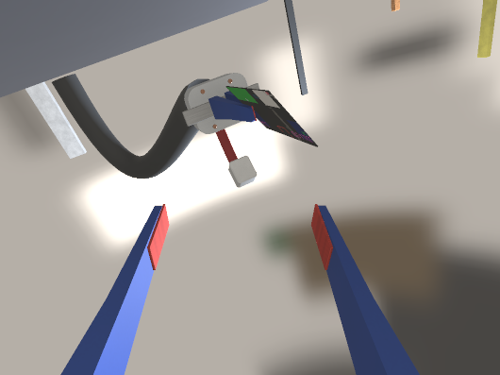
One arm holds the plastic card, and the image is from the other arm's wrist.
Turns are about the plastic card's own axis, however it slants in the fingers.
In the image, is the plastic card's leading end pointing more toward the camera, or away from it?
Toward
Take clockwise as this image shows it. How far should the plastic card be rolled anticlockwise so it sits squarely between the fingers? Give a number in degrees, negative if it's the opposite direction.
-30
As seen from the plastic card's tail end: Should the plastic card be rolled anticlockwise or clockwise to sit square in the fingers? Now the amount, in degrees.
30° anticlockwise
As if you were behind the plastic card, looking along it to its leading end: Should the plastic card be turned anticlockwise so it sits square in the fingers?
Yes
